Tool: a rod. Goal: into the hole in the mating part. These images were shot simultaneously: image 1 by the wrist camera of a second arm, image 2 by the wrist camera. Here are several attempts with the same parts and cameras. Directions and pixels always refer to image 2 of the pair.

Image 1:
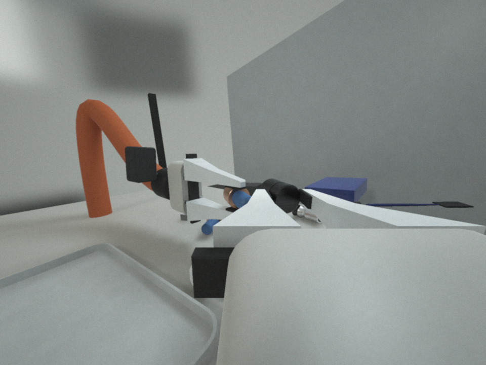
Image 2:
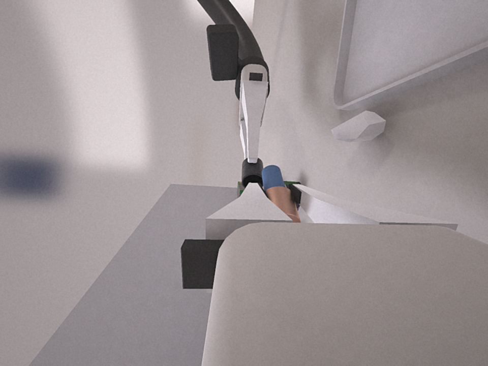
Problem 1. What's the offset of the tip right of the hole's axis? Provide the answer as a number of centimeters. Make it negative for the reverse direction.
1.84
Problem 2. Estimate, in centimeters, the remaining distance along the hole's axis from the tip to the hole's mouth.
0.41 cm

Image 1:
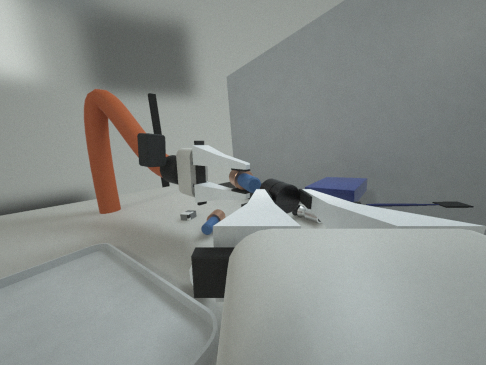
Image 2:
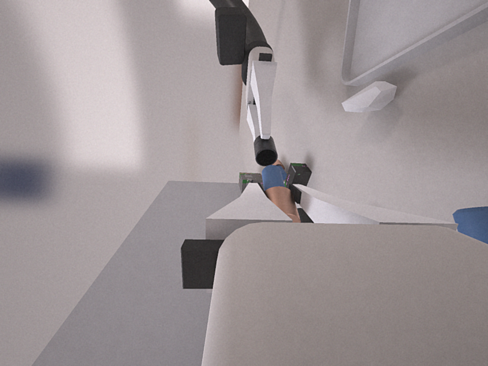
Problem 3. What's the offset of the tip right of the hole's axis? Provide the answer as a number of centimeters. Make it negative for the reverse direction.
0.17
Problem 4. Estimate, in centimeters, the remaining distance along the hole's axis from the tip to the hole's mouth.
2.86 cm
